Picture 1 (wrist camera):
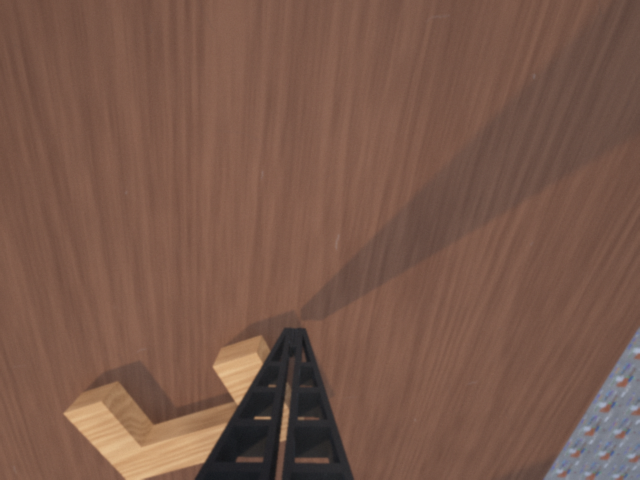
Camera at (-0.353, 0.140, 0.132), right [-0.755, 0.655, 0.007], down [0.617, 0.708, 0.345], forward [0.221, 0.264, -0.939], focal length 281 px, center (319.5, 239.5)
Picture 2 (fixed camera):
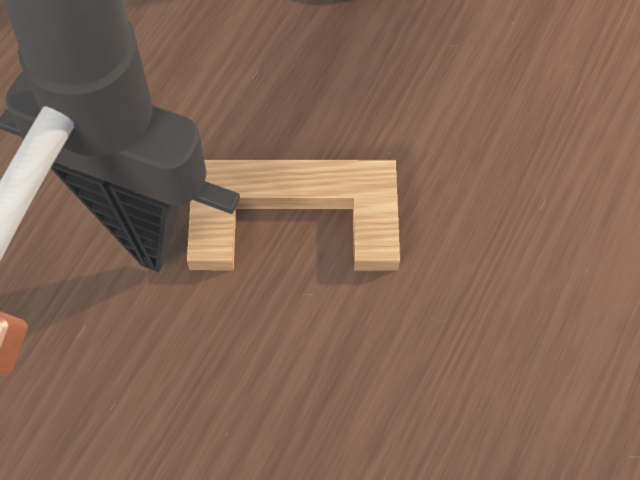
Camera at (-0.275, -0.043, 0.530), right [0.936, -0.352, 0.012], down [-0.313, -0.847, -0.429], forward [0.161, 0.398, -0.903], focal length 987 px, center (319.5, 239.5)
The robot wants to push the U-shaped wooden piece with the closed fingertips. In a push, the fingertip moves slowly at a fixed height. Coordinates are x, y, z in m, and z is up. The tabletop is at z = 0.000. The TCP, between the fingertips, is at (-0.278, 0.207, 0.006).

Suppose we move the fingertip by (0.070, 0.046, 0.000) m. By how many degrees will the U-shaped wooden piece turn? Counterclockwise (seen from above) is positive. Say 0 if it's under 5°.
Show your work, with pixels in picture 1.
The push goes from (295, 333) to (263, 436).
In picture 1, it goes mostly down.
The center of mass is at (196, 421).
The push's line passes right of the center of mass.
Pushing down, right of the center of mass, turns it clockwise.
Answer: -23
